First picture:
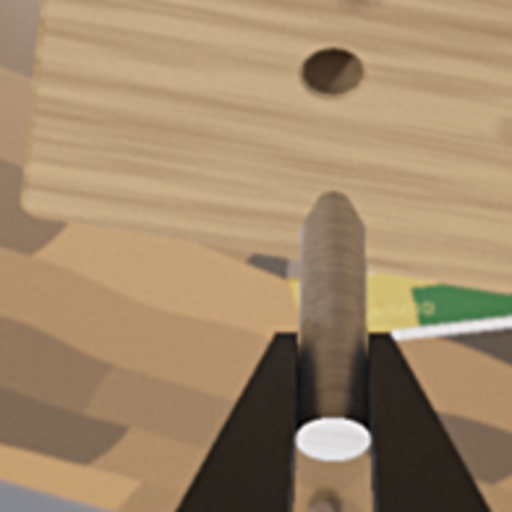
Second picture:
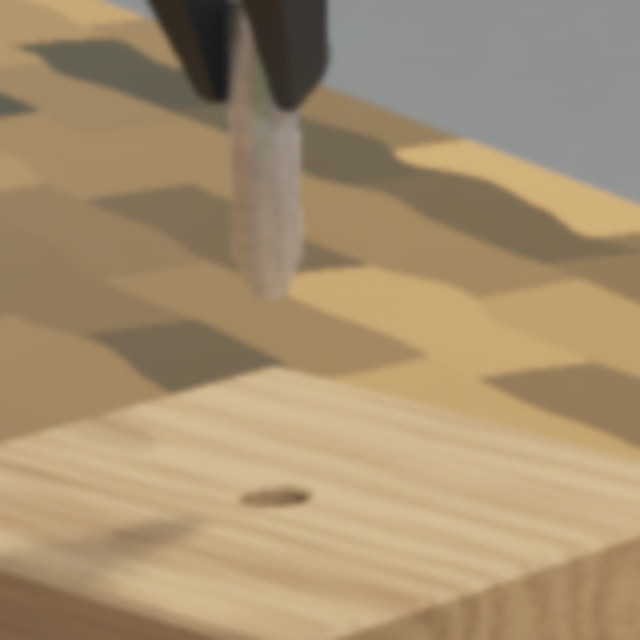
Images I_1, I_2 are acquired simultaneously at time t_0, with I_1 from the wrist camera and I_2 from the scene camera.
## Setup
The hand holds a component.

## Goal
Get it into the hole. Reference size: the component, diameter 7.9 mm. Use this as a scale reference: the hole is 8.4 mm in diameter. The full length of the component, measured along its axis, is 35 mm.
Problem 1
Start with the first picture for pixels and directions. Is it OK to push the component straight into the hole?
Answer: Yes. It's lined up and straight, so slide it straight in.
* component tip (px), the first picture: (333, 203)
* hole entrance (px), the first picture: (333, 74)
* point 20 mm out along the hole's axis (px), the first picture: (333, 179)
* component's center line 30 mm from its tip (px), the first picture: (333, 401)
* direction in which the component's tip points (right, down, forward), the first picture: [0.01, -0.76, 0.65]
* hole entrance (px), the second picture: (273, 495)
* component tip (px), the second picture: (268, 294)
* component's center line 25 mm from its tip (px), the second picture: (262, 80)
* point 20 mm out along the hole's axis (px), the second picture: (268, 328)
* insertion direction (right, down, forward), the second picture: [0.03, 0.97, 0.23]
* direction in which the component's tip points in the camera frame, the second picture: [0.03, 0.97, 0.24]
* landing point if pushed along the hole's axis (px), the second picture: (274, 495)
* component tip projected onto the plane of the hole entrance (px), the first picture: (333, 75)
